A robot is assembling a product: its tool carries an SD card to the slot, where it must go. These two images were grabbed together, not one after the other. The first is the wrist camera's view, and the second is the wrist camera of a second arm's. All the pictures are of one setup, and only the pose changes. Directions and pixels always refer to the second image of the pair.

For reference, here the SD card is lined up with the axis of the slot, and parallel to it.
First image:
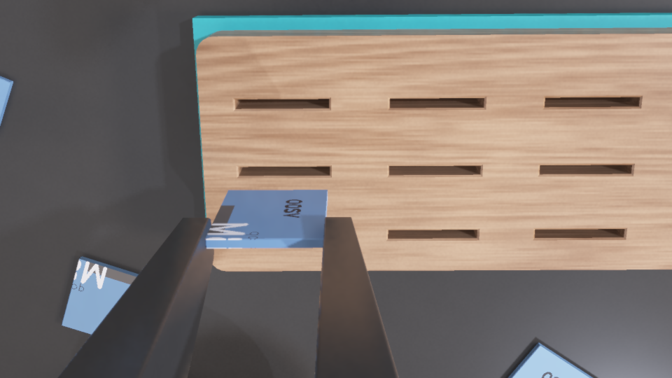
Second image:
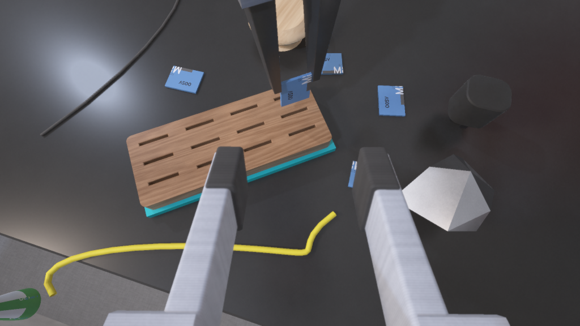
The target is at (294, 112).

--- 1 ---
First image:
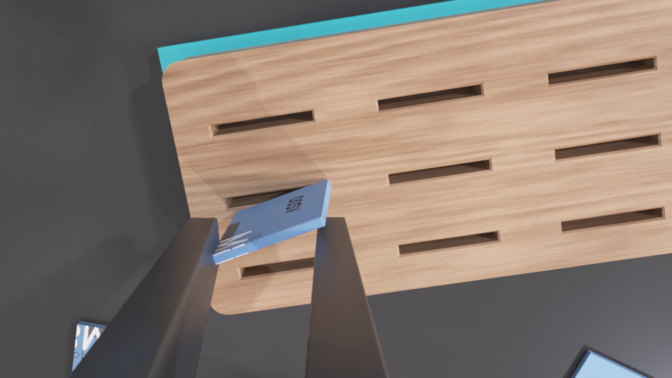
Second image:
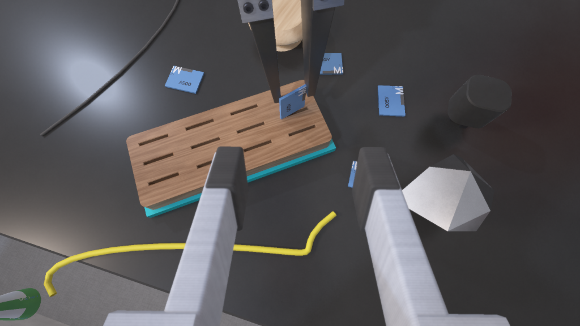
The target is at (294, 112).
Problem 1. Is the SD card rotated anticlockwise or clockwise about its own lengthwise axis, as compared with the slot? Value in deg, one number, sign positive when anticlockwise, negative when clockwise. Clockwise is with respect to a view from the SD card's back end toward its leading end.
12
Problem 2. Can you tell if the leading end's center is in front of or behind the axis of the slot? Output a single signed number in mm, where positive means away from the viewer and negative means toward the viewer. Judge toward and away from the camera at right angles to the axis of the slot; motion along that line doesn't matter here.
0.0
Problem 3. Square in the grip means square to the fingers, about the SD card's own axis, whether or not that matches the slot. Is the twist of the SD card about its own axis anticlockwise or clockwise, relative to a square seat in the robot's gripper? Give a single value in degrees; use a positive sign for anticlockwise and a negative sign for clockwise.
20
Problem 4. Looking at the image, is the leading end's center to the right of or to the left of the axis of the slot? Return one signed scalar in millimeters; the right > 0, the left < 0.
-2.1
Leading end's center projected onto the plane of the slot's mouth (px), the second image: (292, 112)

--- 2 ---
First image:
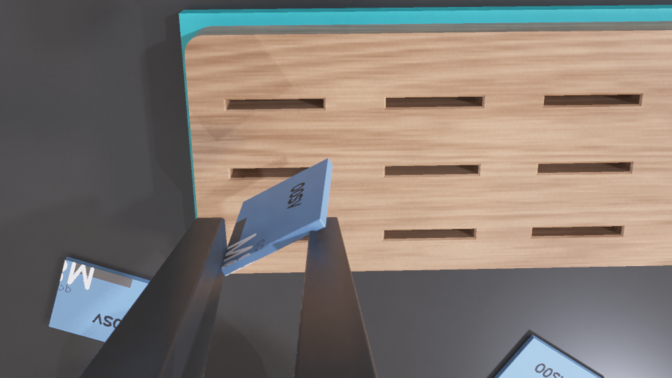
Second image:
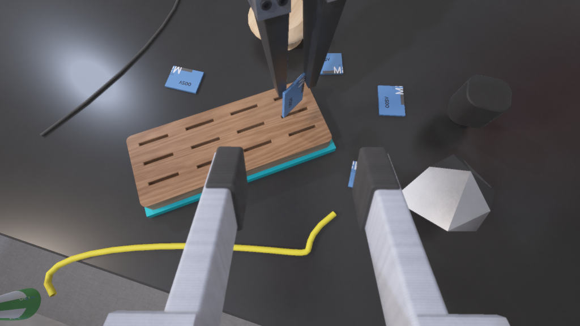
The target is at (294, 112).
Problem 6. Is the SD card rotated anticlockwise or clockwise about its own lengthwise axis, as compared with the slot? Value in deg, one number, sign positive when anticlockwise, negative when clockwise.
29
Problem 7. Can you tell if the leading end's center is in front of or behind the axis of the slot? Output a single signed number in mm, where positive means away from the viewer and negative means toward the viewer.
-3.3
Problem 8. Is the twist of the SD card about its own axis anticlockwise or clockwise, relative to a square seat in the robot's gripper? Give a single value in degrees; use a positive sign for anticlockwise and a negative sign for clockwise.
29
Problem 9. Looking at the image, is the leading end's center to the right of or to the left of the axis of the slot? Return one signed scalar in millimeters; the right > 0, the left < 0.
-2.1
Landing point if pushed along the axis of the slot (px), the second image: (292, 115)

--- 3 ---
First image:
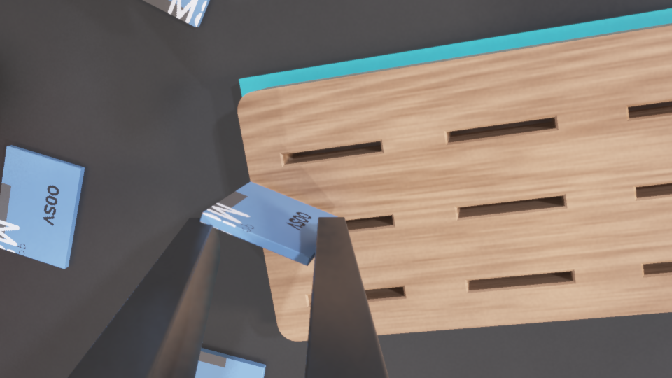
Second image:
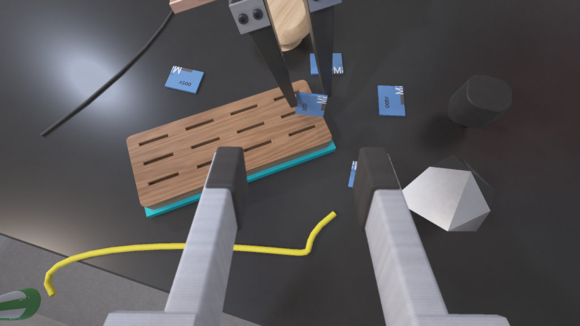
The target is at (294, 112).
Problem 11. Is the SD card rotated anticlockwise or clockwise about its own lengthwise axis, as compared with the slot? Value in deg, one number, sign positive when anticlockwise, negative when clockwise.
-29
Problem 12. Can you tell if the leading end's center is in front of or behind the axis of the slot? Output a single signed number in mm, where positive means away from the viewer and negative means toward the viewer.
-2.2
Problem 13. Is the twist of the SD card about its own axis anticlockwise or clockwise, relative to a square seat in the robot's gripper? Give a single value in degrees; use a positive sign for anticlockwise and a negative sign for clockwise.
-20
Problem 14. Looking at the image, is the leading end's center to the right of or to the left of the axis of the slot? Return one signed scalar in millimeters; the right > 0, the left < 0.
12.7
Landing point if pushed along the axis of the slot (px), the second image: (309, 115)

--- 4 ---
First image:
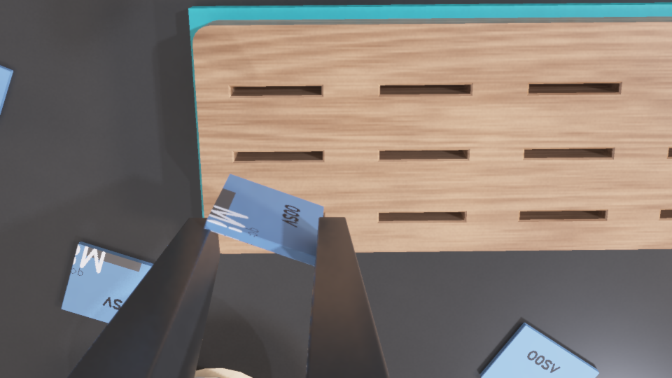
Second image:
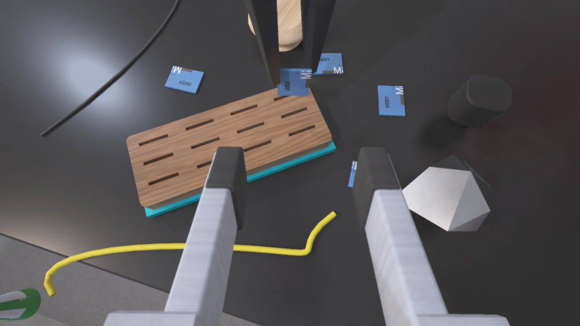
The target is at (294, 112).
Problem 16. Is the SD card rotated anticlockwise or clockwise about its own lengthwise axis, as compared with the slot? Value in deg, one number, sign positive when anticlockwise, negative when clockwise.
-21
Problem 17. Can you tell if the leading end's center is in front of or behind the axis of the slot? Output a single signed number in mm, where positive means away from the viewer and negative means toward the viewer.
1.2
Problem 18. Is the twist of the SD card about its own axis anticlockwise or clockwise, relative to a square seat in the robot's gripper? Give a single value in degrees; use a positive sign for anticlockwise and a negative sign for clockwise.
-21
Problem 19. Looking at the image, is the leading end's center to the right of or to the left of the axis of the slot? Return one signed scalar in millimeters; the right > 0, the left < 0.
-1.8
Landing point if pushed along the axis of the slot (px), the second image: (292, 111)
